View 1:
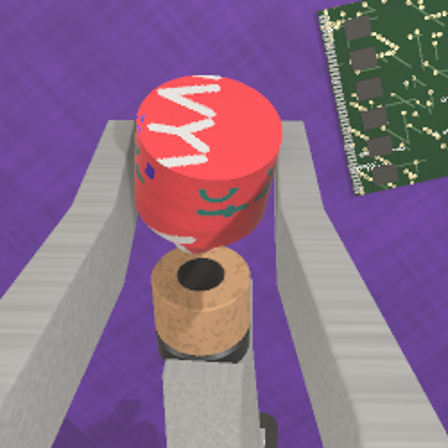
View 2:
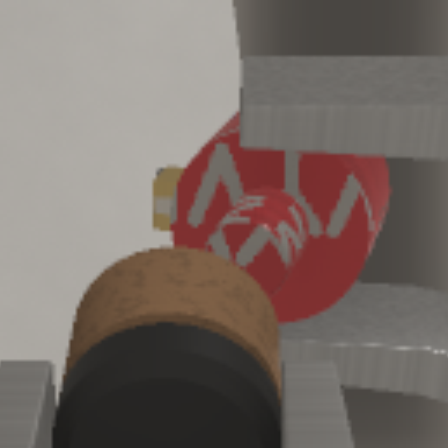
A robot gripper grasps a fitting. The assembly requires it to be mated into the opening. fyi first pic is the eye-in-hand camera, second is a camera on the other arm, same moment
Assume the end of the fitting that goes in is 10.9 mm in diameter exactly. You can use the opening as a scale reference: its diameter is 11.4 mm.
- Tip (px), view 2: [245, 261]
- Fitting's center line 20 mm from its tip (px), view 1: [203, 173]
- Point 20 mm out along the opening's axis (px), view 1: [198, 207]
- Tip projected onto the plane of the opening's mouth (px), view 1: [198, 297]
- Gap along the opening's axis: 19.0 mm
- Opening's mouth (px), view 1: [200, 274]
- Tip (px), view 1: [195, 234]
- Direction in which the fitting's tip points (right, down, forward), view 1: [-0.13, 0.68, 0.72]
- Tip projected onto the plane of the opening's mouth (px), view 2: [245, 340]
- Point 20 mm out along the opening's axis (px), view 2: [183, 255]
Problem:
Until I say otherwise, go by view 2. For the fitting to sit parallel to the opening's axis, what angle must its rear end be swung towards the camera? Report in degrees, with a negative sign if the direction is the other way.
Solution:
8
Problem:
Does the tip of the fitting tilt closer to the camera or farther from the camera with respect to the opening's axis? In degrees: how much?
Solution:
8° closer
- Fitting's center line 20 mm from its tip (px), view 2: [277, 213]
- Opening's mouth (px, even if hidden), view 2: [176, 337]
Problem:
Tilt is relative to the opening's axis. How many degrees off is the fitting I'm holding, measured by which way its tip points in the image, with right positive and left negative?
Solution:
-13°
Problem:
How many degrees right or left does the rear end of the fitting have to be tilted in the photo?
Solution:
13° left.
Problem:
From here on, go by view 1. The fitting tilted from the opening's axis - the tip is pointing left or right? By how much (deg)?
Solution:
6° left
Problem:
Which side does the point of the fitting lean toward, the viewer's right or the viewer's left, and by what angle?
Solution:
The viewer's left, 6°
